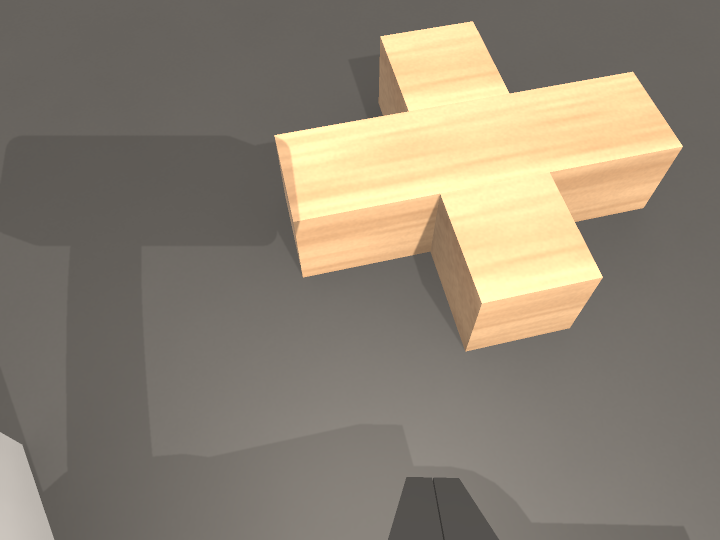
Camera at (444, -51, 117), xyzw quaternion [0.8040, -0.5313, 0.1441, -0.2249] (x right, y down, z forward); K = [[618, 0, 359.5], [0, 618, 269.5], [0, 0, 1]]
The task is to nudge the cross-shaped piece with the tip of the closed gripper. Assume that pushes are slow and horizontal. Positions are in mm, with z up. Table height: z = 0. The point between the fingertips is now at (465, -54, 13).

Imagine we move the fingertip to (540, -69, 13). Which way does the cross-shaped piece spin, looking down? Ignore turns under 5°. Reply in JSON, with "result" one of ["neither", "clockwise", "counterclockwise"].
{"result": "counterclockwise"}

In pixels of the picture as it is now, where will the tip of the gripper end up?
(619, 196)

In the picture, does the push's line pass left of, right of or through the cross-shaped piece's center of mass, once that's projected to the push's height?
Right of it
